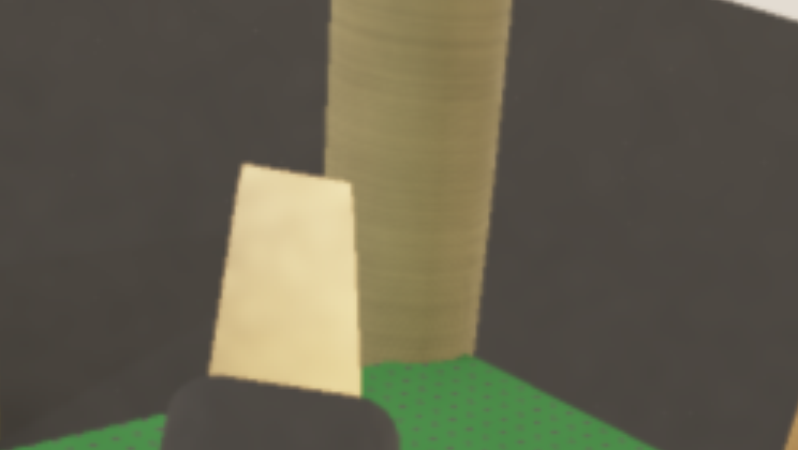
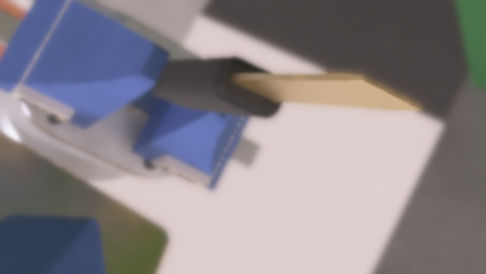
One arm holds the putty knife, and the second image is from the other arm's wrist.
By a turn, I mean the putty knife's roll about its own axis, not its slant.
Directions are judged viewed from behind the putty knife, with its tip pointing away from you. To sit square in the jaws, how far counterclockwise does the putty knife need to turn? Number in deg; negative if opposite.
4.1
